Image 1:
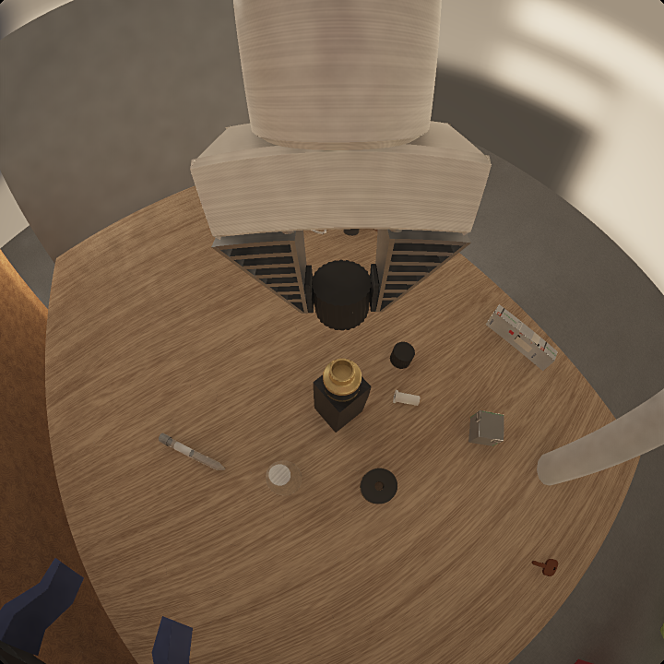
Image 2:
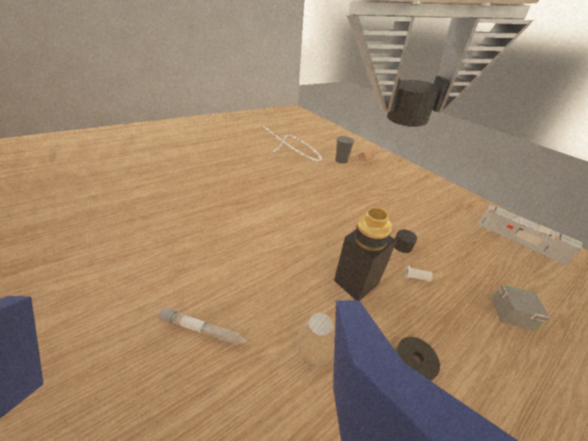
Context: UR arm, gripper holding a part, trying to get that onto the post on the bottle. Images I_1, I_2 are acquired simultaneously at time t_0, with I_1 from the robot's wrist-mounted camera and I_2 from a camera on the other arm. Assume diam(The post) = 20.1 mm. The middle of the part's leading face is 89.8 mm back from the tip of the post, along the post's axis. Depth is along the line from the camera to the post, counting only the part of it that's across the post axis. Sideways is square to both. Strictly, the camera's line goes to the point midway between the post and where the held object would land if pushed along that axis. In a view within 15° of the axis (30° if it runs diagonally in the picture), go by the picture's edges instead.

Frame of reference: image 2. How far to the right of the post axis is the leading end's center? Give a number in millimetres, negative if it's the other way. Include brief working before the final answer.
Leading end at (407, 118), post at (377, 213)
Gap along the axis ≈ 89.8 mm
Pushed straight on, it lands at (378, 217)
Its miss has a component of 1.9 px to the right
Scale that way ≈ 1.14 px/mm
Offset = 1.9 / 1.14 = 1.7 mm
Final answer: 1.7
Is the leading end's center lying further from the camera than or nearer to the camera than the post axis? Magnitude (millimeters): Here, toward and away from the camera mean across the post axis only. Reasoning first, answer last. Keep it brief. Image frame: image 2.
Image 2: leading end at (407, 118), post at (377, 213)
Image 1: leading end at (341, 307), post at (342, 369)
Let g be the gap along the axis, d the offset away from image 2's camera, and s the offset to the right in image 2
s ≈ 1.7 mm
In image 2 it looks 66.7 mm out along the axis: 0.78 g + 0.63 d = 66.7
In image 1 it looks 30.7 mm out along the axis: 0.4 g + 0.85 d - 0.34 s = 30.7
Solving: g = 90.0 mm, d = -5.6 mm
Final answer: nearer, 5.6 mm
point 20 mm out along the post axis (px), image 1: (342, 358)
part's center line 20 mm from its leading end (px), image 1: (341, 281)
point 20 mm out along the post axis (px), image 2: (382, 196)
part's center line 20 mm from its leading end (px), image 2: (416, 86)
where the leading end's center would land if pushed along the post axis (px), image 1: (341, 376)
